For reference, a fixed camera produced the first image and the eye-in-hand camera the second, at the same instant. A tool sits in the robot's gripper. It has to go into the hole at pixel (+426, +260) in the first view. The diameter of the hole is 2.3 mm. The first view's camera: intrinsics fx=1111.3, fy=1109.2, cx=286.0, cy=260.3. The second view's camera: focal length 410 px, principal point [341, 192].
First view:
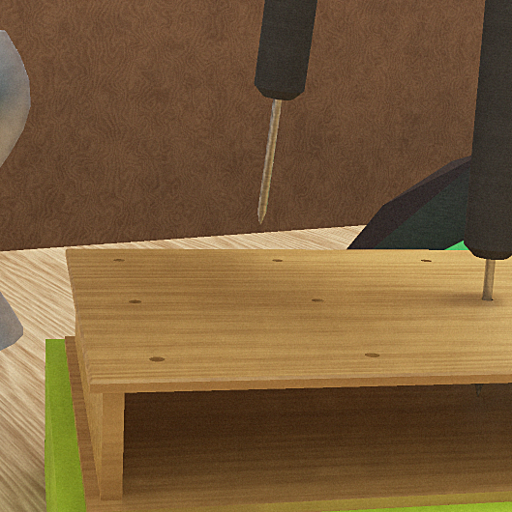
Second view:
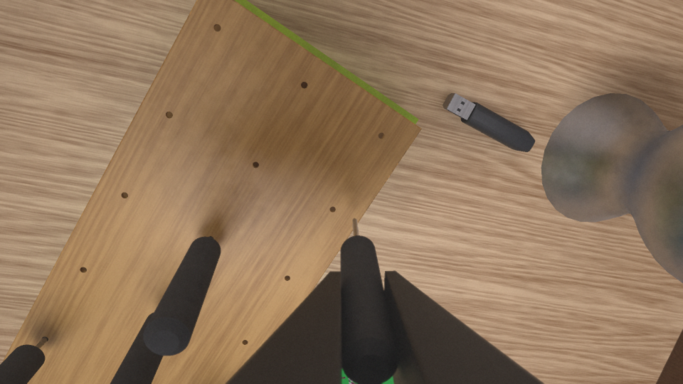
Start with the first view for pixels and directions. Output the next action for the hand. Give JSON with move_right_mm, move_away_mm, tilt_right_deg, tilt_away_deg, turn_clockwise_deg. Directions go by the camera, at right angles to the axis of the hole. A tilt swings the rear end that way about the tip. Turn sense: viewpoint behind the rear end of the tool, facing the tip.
{"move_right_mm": 35.7, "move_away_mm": 3.5, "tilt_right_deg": -5, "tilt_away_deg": 5, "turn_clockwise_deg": 0}
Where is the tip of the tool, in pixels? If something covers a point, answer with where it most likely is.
[260, 224]
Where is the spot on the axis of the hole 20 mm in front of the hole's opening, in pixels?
[433, 168]
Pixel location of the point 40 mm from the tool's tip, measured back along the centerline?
[286, 34]
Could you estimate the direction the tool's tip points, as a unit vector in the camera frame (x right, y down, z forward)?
[-0.14, 0.94, 0.30]
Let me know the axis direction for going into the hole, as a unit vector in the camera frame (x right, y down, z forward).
[-0.05, 0.98, 0.21]
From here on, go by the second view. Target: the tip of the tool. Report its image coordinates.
[354, 218]
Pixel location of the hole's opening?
[287, 278]
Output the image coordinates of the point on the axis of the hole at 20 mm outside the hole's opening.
[287, 306]
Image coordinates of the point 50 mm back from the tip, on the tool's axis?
[361, 286]
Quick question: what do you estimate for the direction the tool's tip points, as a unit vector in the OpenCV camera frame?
[-0.01, -0.27, 0.96]
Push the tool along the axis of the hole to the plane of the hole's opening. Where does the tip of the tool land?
[351, 212]
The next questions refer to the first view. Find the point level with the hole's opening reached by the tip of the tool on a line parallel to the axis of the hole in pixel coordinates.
[258, 253]
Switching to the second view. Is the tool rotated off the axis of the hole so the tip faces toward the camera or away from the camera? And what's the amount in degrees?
away, 1°
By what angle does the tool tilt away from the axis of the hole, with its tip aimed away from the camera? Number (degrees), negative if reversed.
1
